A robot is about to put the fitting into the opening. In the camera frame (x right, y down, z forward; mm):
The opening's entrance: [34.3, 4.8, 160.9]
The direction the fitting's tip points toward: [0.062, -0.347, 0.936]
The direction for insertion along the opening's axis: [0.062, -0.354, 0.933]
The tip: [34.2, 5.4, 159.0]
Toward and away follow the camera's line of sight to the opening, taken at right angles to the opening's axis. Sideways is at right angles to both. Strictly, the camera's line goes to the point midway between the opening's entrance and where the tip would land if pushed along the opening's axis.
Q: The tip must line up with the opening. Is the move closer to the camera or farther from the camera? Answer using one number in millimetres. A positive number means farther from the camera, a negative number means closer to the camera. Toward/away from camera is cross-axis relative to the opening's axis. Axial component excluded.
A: 0.1
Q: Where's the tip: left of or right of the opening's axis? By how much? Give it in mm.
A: 0.0 mm
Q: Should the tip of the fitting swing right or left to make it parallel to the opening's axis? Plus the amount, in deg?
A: 0 degrees
